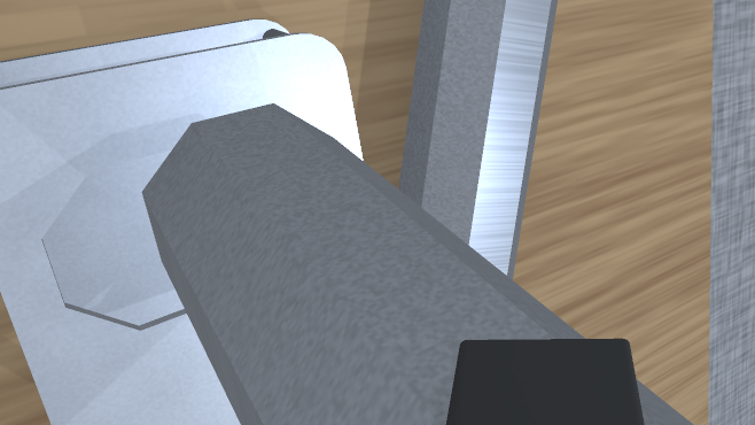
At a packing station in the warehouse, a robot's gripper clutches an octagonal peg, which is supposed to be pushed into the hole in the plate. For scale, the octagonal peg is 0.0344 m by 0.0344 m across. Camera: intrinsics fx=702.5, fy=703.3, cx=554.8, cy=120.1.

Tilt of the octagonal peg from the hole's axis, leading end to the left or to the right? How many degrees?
left, 1°

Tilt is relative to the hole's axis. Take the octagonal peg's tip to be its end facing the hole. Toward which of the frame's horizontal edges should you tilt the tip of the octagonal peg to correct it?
Toward the bottom edge

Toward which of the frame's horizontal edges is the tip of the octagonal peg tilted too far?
Toward the top edge

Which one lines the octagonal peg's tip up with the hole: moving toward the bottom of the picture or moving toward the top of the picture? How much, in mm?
down, 10 mm

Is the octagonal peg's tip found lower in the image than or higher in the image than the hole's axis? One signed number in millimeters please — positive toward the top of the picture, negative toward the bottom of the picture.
10
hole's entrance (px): [157, 240]
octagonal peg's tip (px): [252, 196]
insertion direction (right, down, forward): [-0.61, -0.20, 0.77]
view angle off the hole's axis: 22°
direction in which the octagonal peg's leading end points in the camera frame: [-0.62, -0.29, 0.73]
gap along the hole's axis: 15 mm
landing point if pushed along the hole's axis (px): [231, 175]
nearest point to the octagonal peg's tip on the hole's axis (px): [172, 268]
